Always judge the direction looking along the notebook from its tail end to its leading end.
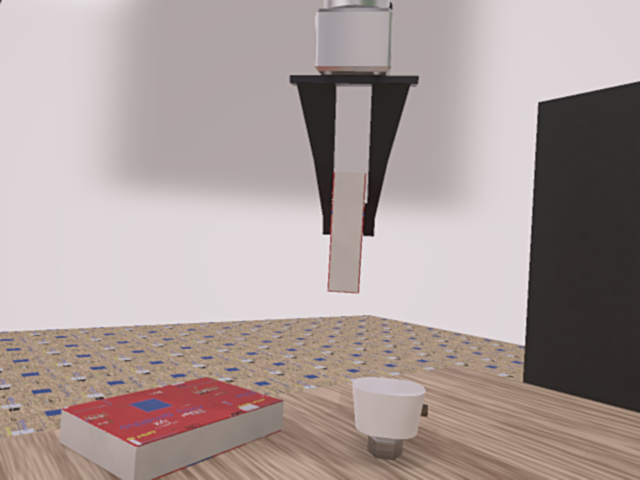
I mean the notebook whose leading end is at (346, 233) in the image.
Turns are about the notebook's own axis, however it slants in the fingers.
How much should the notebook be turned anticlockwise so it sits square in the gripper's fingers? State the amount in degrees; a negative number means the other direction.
-1
